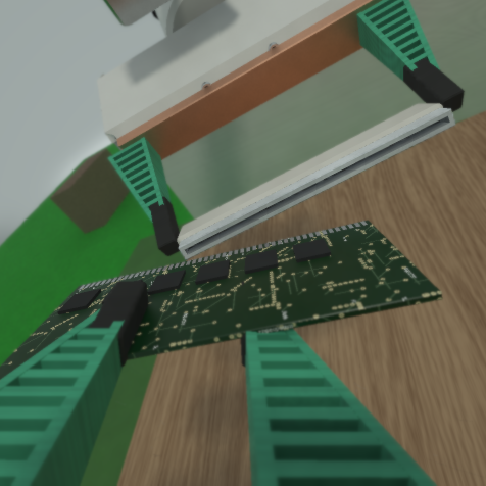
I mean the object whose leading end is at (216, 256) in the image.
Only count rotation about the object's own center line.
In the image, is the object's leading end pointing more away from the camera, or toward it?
away
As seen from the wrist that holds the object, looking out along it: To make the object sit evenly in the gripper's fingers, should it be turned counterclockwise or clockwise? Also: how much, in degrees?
15° clockwise
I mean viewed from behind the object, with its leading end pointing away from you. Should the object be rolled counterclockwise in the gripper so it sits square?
no
